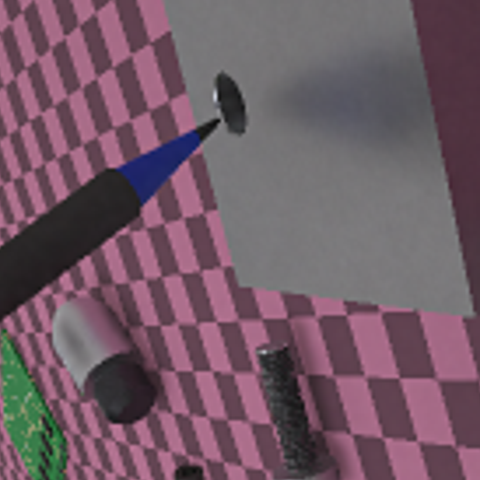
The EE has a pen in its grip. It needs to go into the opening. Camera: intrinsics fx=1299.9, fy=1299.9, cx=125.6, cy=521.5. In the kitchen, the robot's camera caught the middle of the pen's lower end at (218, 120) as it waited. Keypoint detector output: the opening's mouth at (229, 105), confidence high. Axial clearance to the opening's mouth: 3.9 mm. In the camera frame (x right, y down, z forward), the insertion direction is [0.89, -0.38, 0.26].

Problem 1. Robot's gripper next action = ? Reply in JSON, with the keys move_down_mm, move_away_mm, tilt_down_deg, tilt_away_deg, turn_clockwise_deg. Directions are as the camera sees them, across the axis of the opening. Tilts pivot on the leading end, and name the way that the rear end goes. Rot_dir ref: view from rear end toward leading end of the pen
{"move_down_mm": -1.3, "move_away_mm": 3.6, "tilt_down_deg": -16, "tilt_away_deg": 6, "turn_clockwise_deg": 0}
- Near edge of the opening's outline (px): (242, 101)
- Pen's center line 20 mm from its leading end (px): (108, 203)
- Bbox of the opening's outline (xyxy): [214, 75, 245, 135]
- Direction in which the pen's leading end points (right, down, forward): [0.74, -0.62, 0.27]
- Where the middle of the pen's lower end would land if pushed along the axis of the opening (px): (243, 111)
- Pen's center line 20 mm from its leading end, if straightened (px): (85, 165)
